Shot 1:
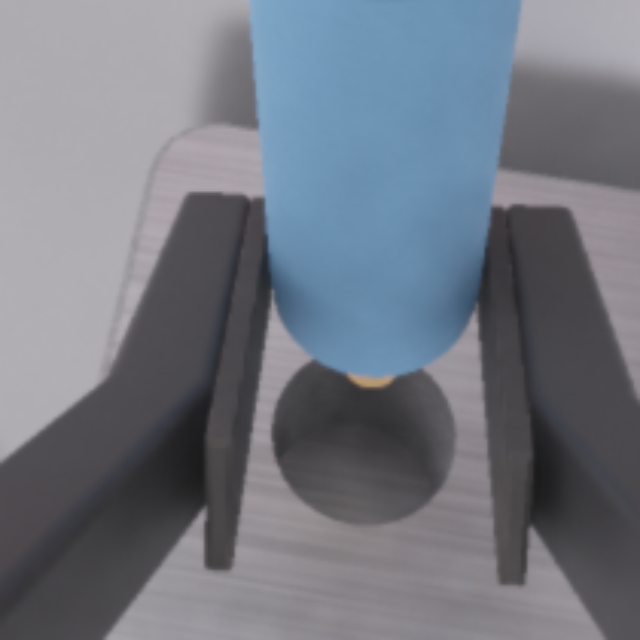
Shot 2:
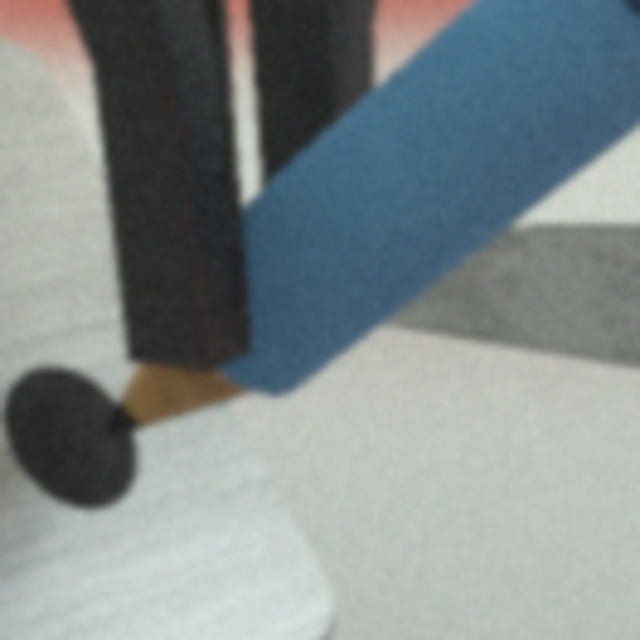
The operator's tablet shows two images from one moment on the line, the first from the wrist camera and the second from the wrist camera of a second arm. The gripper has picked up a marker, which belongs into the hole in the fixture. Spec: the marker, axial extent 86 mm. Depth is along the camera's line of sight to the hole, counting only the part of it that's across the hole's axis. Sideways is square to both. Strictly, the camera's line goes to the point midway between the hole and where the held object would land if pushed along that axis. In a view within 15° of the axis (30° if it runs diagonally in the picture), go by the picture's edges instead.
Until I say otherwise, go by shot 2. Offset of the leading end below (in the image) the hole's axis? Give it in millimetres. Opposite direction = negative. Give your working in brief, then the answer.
Leading end at (112,429), hole at (72,436)
Gap along the axis ≈ 6.2 mm
Pushed straight in, it lands at (82,455)
Its miss has a component of 21.3 px toward the bottom of the picture
Scale that way ≈ 9.06 px/mm
Offset = 21.3 / 9.06 = 2.4 mm
Answer: +2.4
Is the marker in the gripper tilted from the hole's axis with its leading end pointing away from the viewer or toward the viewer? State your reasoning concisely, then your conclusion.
If it were straight, the marker would be seen about 44° from end-on
It's seen about 48° from end-on
Its rear end leans 48 - 44 = 4° away from the viewer, so its leading end points toward the viewer
Answer: Toward
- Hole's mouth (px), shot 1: (364,433)
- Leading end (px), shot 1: (371,384)
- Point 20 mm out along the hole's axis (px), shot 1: (379,351)
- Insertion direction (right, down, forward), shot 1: [-0.04, 0.57, 0.82]
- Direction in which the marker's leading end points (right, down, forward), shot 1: [0.02, 0.57, 0.82]
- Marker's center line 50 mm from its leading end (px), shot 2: (424,171)
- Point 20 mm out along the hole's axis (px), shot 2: (171,349)
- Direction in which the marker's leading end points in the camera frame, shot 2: [-0.55, 0.59, 0.59]
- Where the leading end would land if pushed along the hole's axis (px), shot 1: (366,408)
